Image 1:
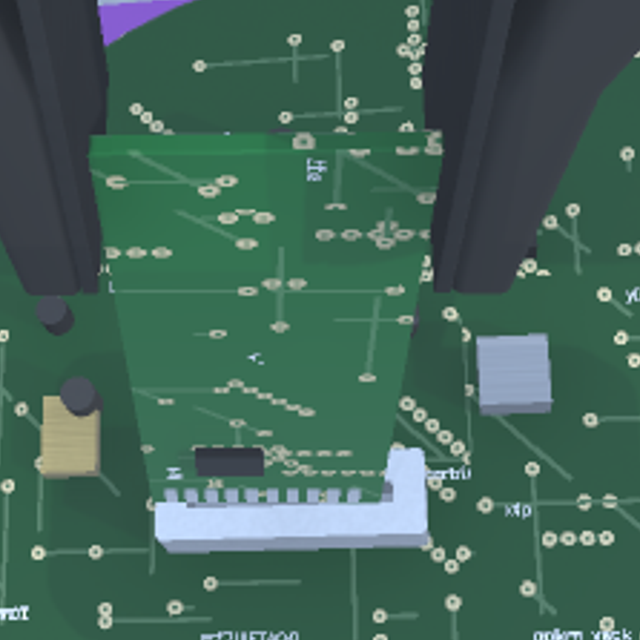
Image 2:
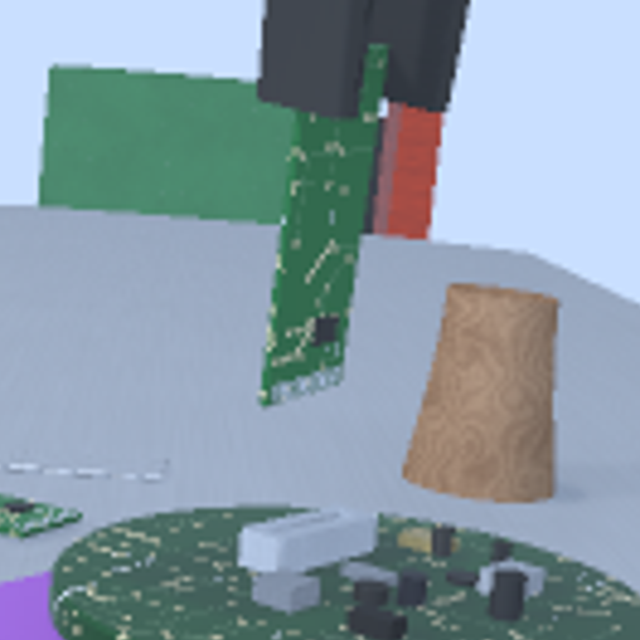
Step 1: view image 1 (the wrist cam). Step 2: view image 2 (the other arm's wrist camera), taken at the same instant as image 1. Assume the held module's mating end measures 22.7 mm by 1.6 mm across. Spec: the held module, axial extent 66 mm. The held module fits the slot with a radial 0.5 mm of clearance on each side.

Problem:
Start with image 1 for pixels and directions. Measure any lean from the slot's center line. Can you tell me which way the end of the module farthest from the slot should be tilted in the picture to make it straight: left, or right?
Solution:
Left

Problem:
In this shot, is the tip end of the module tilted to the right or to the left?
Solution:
It's tilted to the left.

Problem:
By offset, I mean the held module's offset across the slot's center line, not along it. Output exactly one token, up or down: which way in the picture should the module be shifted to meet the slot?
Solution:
up

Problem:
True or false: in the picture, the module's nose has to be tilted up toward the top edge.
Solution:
True

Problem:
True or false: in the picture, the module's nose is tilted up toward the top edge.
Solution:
False
